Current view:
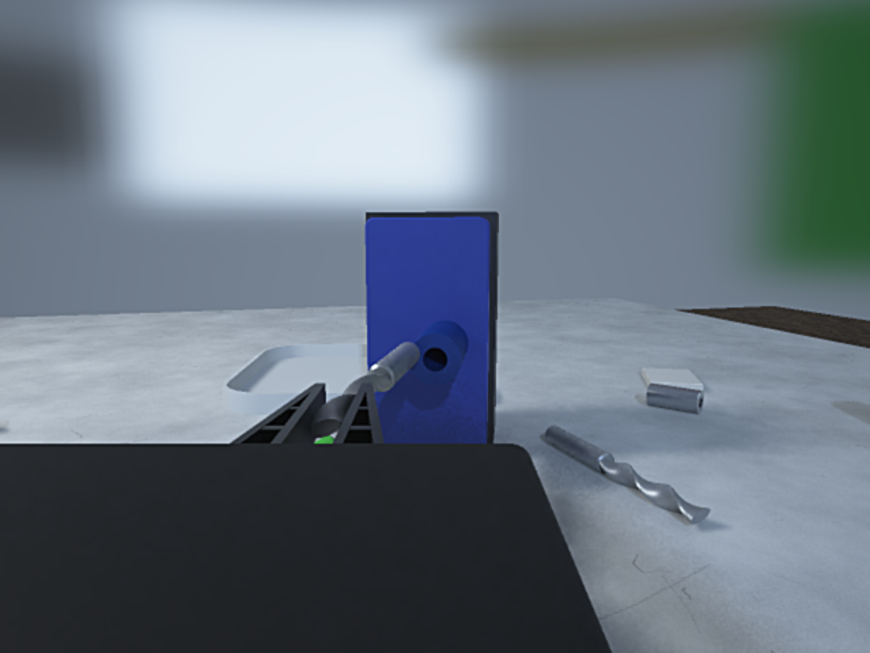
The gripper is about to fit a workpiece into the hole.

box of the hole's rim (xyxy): [423, 347, 447, 371]
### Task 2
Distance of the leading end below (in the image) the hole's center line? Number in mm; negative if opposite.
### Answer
-3.0
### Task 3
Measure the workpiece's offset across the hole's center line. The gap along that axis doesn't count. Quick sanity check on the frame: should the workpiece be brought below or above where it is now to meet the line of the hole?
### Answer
Below
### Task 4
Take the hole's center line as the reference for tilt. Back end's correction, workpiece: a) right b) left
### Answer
a
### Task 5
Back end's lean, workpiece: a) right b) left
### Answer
b
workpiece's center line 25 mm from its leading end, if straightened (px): (397, 366)
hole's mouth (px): (435, 359)
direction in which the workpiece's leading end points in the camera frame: [0.18, -0.15, 0.97]
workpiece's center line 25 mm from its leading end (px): (394, 365)
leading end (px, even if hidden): (408, 353)
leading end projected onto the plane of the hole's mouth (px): (409, 352)
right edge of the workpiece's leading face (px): (418, 353)
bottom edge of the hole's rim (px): (435, 371)
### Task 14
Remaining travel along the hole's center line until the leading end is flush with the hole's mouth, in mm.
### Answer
Unclear when looking along the axis: probably 0 to 23 mm. A side view would help.
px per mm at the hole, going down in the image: 2.3
